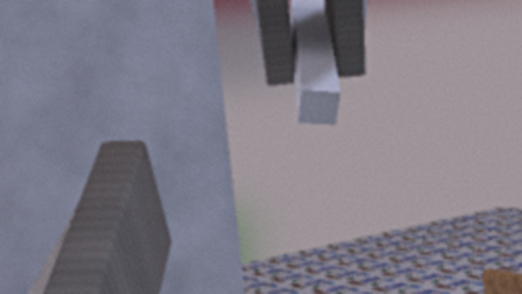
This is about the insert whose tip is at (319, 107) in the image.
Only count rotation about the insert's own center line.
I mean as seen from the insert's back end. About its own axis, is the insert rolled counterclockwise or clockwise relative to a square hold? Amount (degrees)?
counterclockwise, 10°

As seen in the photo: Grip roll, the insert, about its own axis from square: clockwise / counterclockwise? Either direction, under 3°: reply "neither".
clockwise

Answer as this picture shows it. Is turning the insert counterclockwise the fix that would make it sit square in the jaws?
yes
